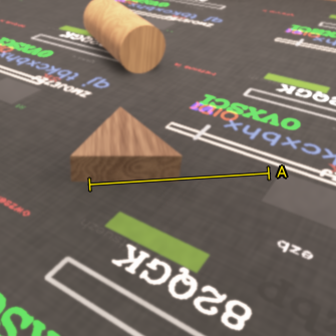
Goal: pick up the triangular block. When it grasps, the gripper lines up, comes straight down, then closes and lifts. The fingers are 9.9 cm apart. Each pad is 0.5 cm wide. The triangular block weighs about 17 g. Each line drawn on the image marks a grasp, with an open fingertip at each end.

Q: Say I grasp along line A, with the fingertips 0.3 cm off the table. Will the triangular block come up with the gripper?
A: No.
